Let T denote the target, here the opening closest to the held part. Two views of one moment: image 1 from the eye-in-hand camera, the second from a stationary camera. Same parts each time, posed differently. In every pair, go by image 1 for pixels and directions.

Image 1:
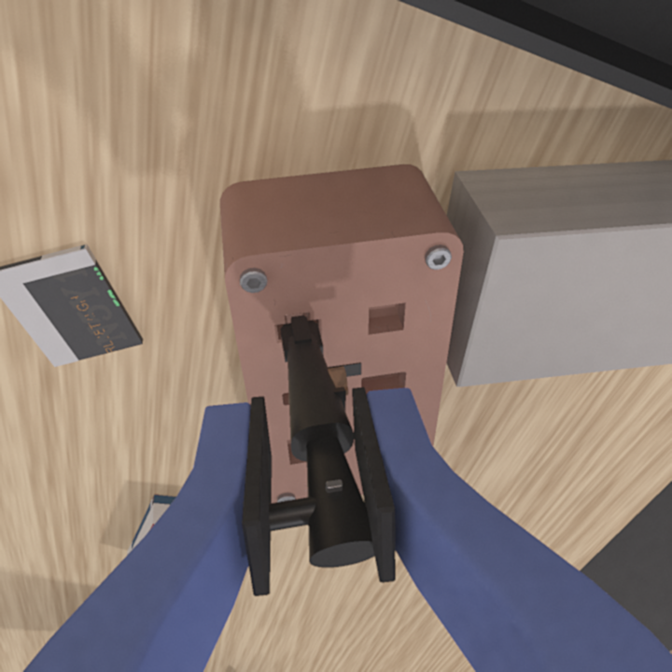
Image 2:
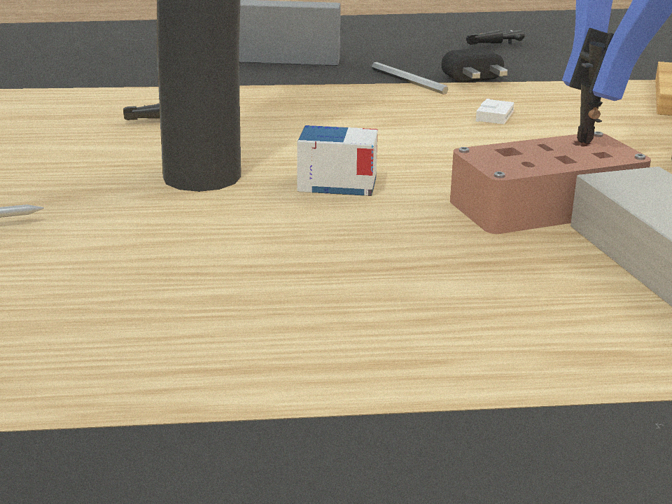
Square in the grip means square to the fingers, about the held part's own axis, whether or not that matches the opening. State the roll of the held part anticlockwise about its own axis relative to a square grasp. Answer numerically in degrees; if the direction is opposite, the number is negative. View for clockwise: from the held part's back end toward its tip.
-1
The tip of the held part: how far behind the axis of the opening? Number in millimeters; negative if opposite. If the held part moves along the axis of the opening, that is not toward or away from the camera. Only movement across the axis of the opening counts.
-2
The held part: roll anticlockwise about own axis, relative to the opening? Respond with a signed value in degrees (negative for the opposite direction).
-1
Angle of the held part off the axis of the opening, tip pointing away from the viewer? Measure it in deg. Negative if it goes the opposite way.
0
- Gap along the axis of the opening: 1 mm

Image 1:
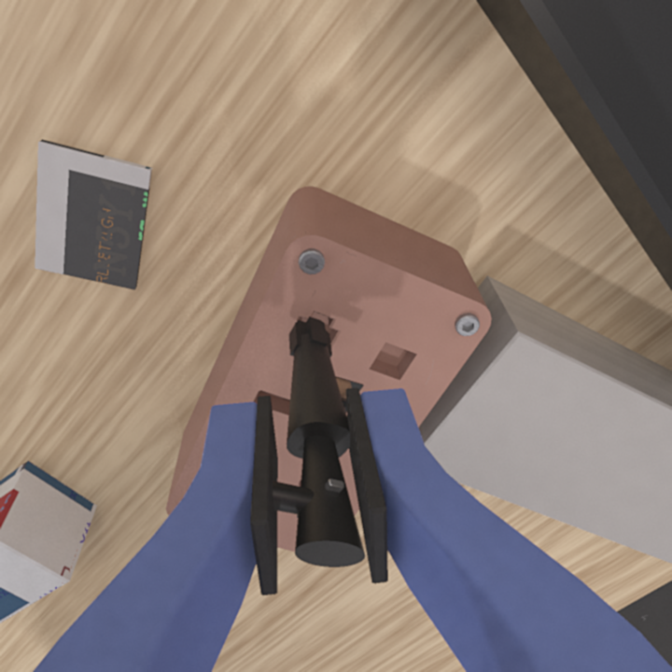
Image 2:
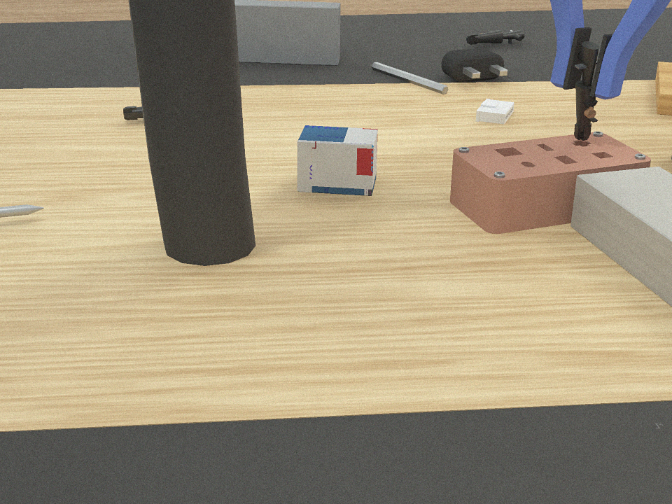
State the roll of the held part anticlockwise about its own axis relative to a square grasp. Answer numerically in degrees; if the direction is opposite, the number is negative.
-29
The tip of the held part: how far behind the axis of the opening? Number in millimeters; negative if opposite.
-3
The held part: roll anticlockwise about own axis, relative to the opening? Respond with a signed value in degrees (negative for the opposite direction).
-1
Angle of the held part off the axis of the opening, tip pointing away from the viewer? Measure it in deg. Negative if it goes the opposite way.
-8
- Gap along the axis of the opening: 2 mm

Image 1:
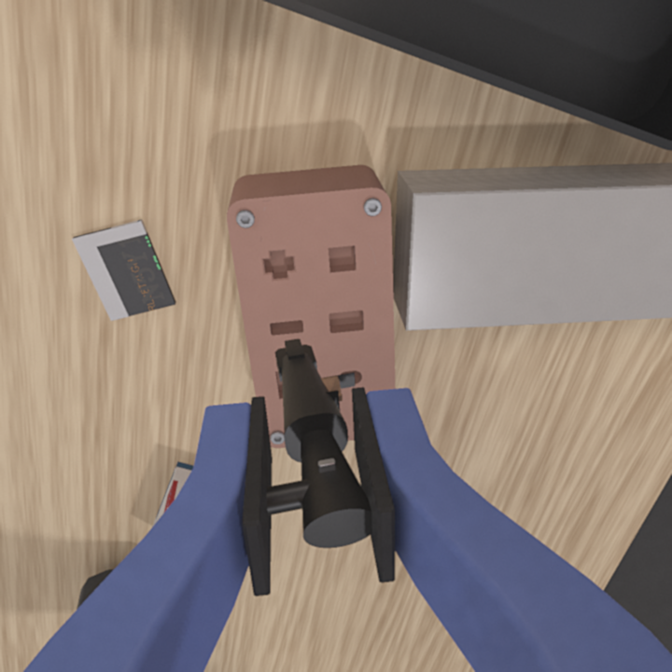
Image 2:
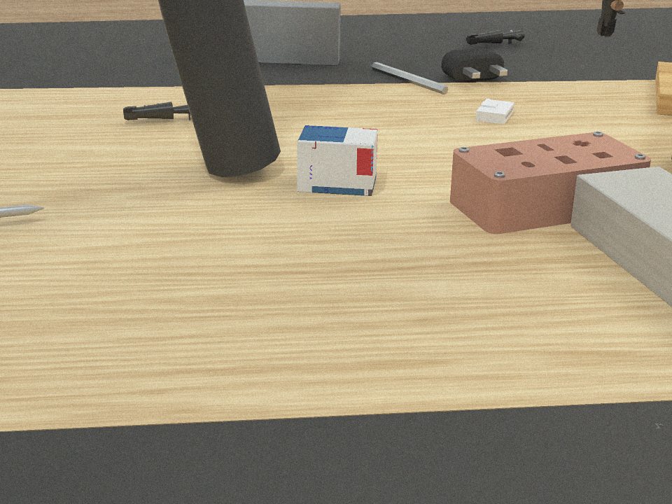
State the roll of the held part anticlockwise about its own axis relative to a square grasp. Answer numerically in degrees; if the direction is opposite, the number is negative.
1
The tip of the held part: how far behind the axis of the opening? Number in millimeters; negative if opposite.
-4
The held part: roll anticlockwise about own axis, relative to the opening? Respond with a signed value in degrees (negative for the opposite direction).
0
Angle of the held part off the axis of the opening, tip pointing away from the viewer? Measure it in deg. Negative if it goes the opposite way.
0
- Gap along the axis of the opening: 58 mm

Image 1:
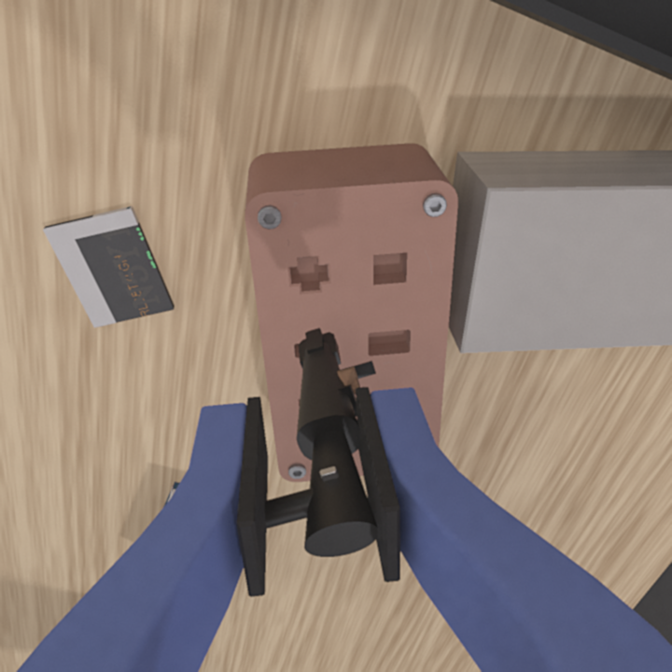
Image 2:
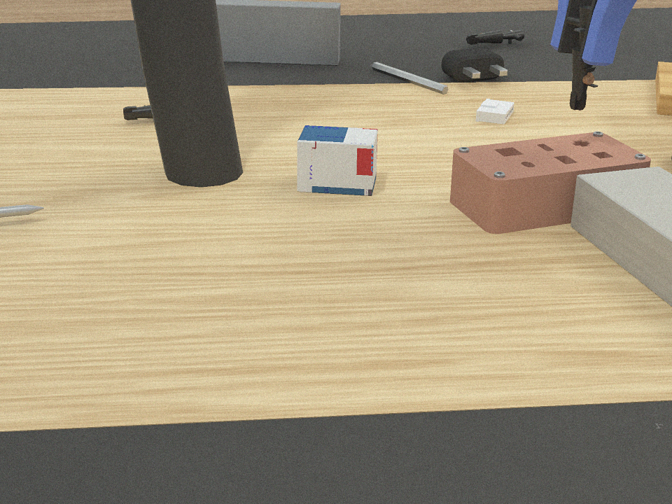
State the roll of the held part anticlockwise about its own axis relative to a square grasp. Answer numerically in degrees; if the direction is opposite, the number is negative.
14
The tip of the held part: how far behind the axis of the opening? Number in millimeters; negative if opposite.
6
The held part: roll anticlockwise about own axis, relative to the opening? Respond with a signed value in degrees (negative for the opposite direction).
14
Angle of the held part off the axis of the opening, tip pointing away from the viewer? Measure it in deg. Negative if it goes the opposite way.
0
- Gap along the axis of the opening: 19 mm
